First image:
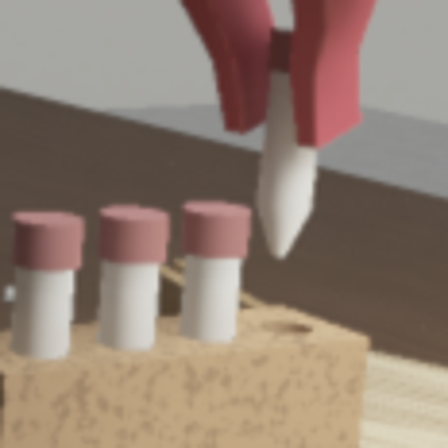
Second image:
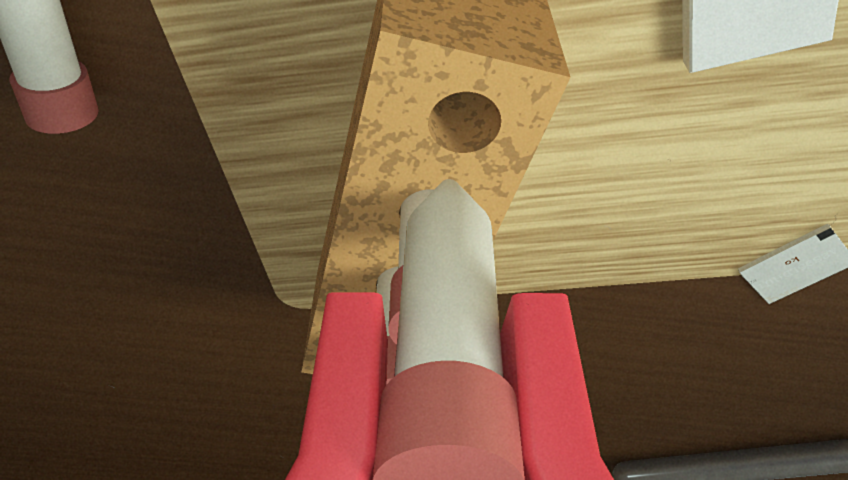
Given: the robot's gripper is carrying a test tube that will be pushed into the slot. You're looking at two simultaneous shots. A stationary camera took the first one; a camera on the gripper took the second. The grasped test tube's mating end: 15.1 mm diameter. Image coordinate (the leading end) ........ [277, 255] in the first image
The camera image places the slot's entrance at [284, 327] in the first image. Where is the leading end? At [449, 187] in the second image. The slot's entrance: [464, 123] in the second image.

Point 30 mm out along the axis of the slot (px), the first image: [293, 222]
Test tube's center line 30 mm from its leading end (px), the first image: [289, 148]
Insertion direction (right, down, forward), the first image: [-0.08, 0.99, 0.13]
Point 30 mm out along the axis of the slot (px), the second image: [471, 218]
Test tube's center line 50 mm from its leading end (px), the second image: [448, 398]
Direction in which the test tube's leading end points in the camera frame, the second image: [0.03, -0.63, 0.78]
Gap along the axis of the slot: 20.1 mm
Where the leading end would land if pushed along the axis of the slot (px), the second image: [446, 127]
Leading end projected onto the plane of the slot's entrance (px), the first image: [271, 325]

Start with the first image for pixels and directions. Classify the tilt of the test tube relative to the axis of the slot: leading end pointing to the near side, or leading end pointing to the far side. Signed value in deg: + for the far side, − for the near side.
-5.3

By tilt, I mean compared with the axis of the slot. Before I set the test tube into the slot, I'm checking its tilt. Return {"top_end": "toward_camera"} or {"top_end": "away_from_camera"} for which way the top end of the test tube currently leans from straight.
{"top_end": "away_from_camera"}

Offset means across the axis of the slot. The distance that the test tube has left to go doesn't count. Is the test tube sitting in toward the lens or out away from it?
out

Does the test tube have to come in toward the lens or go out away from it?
in

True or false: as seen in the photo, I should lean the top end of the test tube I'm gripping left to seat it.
True

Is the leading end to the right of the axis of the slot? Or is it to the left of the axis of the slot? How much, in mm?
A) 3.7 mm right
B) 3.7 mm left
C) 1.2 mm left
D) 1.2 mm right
B
